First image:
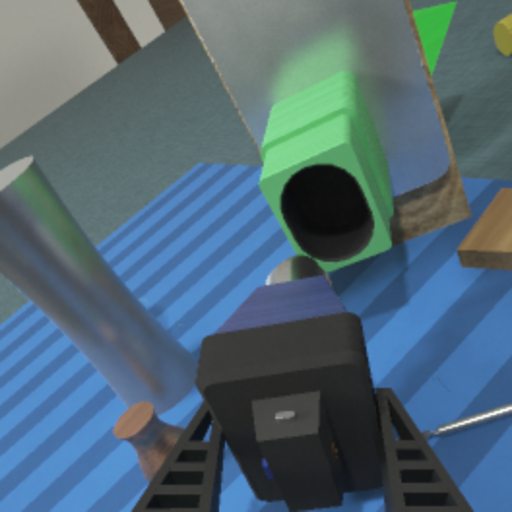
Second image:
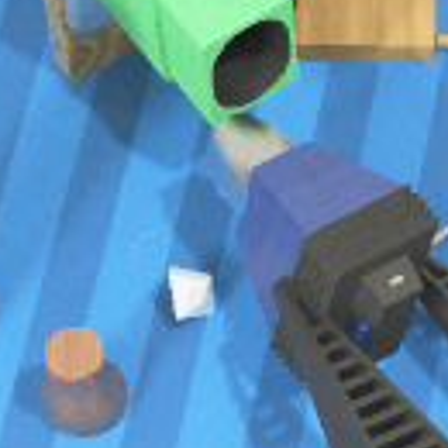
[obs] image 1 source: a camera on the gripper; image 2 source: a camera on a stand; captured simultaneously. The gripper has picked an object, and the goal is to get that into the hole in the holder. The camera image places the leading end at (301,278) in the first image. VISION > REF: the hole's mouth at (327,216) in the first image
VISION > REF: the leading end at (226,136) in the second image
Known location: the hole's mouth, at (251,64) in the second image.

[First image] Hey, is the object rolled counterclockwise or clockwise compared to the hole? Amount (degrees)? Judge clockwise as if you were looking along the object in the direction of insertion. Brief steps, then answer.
Across its leading end, its midline runs from (281,282) to (321,275)
Matched to the hole, that would run from (283,285) to (320,271)
So it's rolled about 14° clockwise
=> clockwise, 14°

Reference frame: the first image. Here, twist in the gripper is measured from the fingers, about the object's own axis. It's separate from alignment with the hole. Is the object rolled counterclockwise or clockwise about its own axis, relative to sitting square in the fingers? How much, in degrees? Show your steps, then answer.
Across its leading end, its midline runs from (281,282) to (321,275)
Square in the fingers, that would run from (280,278) to (321,278)
So it's rolled about 12° counterclockwise
=> counterclockwise, 12°

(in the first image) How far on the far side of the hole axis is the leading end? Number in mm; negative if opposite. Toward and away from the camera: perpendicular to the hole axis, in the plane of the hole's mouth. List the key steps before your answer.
The first image: leading end at (301,278), hole at (327,216)
The second image: leading end at (226,136), hole at (251,64)
Let g be the gap along the axis, d the offset away from the first image's camera, and s the offset to the right in the first image
s ≈ -7.2 mm
In the first image it looks 20.7 mm out along the axis: 0.48 g + 0.88 d + 0.03 s = 20.7
In the second image it looks 10.9 mm out along the axis: 0.85 g + 0.34 d + 0.39 s = 10.9
Solving: g = 8.5 mm, d = 19.1 mm
=> 19.1

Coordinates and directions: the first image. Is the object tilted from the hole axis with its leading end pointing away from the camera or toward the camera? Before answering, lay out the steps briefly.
If it were straight, the object would be seen about 35° from end-on
It's seen about 37° from end-on
Its rear end leans 37 - 35 = 2° away from the camera, so its leading end points toward the camera
=> toward
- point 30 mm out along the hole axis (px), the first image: (325,267)
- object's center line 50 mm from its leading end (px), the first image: (302,387)
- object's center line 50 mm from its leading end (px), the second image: (329,256)
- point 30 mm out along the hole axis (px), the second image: (310,133)
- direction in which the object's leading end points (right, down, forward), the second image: [-0.62, -0.74, 0.24]
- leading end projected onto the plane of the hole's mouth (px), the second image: (211,116)
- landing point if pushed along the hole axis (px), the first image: (302,264)
